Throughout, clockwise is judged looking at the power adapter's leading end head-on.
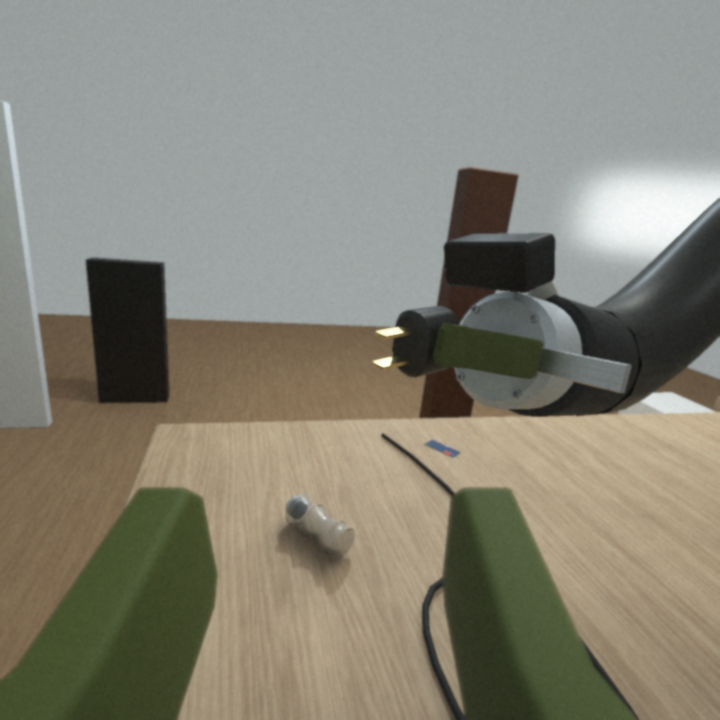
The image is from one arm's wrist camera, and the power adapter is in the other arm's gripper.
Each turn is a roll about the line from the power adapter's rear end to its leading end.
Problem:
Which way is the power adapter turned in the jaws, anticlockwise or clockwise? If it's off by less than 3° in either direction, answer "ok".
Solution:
clockwise

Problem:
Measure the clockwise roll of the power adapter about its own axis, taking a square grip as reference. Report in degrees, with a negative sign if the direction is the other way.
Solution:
6
